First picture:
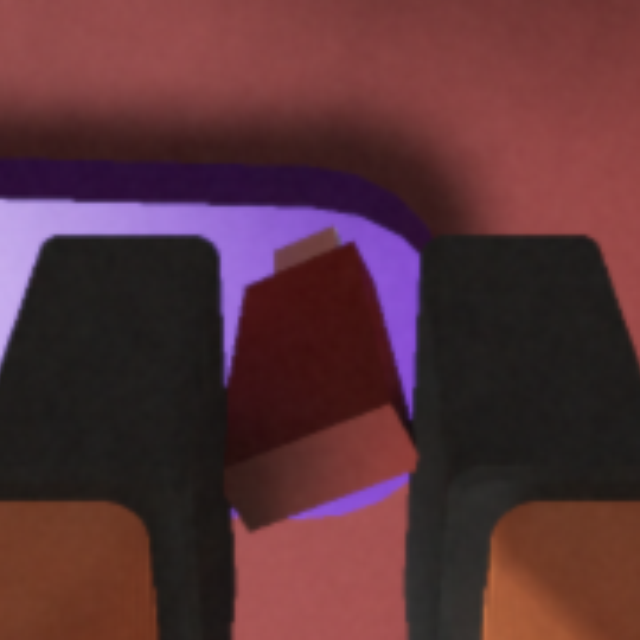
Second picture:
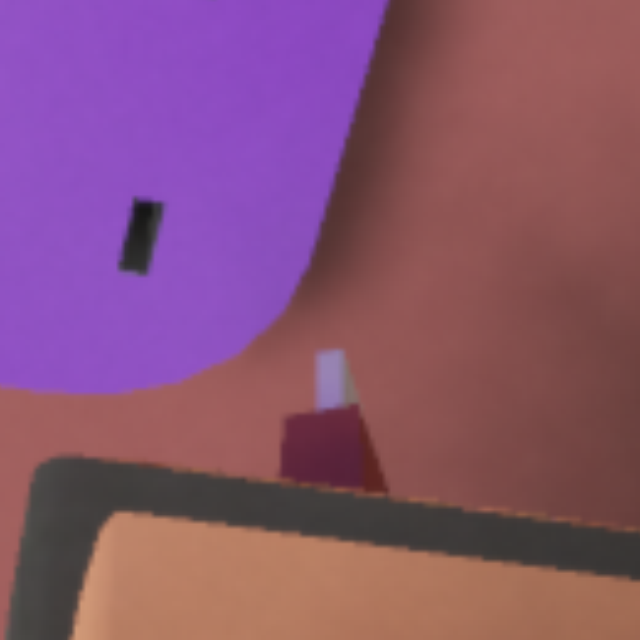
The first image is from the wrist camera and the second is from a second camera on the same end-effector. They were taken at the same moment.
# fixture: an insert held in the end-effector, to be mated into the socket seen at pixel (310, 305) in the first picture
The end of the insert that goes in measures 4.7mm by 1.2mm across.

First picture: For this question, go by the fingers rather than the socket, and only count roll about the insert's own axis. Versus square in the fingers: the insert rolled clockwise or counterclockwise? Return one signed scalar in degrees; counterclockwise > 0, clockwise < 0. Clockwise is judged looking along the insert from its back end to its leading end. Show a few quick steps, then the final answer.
Across its leading end, its midline runs from (278, 256) to (337, 231)
Square in the fingers, that would run from (275, 244) to (340, 243)
So it's rolled about 25° counterclockwise
=> 25
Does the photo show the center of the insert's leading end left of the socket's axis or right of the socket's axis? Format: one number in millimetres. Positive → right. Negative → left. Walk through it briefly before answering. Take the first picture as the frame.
Leading end at (307, 244), socket at (310, 305)
Gap along the axis ≈ 8.7 mm
Pushed straight in, it lands at (307, 189)
Its miss has a component of 2.4 px left
Scale that way ≈ 12.7 px/mm
Offset = 2.4 / 12.7 = 0.2 mm
=> -0.2
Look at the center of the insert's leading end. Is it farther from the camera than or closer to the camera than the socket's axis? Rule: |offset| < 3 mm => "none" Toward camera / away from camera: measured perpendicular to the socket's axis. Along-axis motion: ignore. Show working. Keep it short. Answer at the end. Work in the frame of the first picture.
The first picture: leading end at (307, 244), socket at (310, 305)
The second picture: leading end at (341, 382), socket at (141, 237)
Let g be the gap along the axis, d the offset away from the first picture's camera, and s the offset to the right in the first picture
s ≈ -0.2 mm
In the first picture it looks -4.4 mm out along the axis: 0.52 g + 0.86 d = -4.4
In the second picture it looks 6.2 mm out along the axis: 0.65 g - 0.06 d + 0.75 s = 6.2
Solving: g = 8.8 mm, d = -10.4 mm
=> Closer
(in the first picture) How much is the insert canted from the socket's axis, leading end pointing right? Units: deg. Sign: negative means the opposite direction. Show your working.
Leading end at (307, 244)
20 mm back along its center line: (314, 406)
If it were straight, that would be at (307, 407)
The difference has a component of 7.0 px right
At about 16.83 px/mm, that's 7.0 / 16.83 = 0.4 mm
Its back end leans asin(0.4 / 20) = 1° that way, so its leading end points left
=> -1
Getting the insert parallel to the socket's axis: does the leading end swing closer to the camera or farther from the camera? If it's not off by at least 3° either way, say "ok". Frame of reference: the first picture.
ok
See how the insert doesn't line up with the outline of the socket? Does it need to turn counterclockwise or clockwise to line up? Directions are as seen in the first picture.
clockwise
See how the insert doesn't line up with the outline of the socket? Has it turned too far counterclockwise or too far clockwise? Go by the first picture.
counterclockwise
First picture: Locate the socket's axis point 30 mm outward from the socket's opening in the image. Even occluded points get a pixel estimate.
(311, 553)
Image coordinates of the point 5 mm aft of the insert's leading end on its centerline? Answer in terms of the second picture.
(342, 459)
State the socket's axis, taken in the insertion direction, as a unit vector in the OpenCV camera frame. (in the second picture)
[0.00, -0.57, 0.82]
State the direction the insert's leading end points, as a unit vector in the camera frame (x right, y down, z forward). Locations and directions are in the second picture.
[0.00, -0.59, 0.81]
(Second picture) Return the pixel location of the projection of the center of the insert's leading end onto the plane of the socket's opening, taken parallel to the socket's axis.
(340, 264)
